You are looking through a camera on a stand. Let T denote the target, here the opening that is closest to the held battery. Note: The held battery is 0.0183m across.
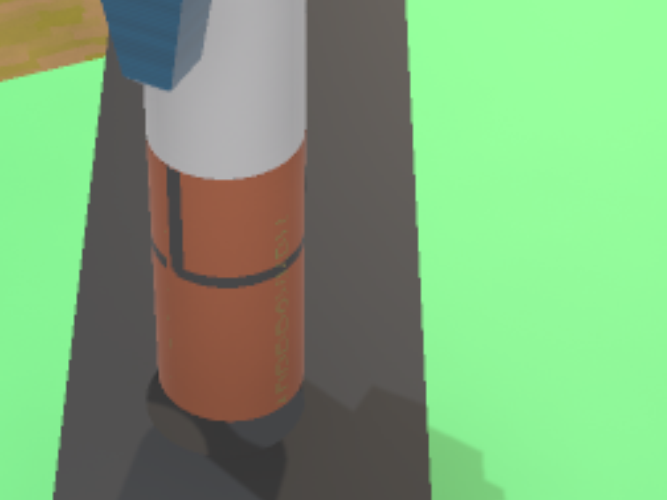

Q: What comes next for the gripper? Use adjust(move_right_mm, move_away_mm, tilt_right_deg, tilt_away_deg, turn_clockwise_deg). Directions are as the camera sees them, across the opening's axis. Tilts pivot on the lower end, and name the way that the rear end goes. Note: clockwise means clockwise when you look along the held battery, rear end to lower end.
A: adjust(-0.8, 0.1, 0, 0, 0)
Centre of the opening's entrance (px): [225, 398]
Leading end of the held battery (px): [231, 371]
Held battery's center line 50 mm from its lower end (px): [223, 51]
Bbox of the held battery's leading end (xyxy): [158, 321, 303, 423]
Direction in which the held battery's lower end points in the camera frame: [0.05, 0.78, 0.62]
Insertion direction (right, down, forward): [0.05, 0.78, 0.62]
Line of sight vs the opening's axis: 44.8°
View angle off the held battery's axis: 45.5°
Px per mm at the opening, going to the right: 7.9
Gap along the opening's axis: 4.9 mm
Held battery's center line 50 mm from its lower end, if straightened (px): [223, 51]
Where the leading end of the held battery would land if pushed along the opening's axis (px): [231, 398]
